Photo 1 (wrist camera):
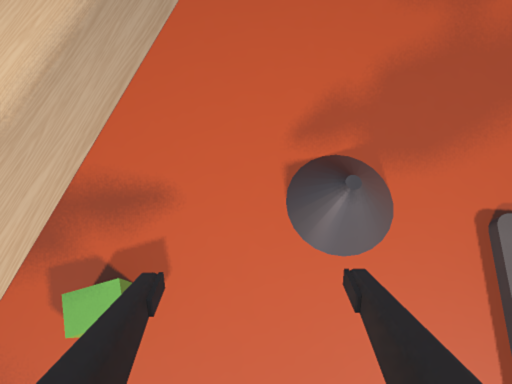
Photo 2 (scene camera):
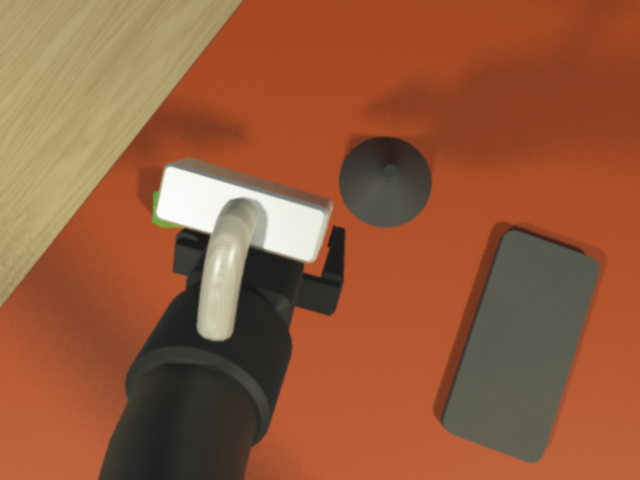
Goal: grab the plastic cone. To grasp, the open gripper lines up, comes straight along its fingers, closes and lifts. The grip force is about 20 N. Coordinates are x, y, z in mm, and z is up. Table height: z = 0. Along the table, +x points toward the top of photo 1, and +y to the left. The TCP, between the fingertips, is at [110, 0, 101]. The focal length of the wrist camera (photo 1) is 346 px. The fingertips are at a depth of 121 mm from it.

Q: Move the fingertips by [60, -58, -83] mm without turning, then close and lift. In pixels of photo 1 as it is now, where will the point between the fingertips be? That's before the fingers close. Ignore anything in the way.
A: [346, 198]

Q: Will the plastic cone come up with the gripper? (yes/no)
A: no
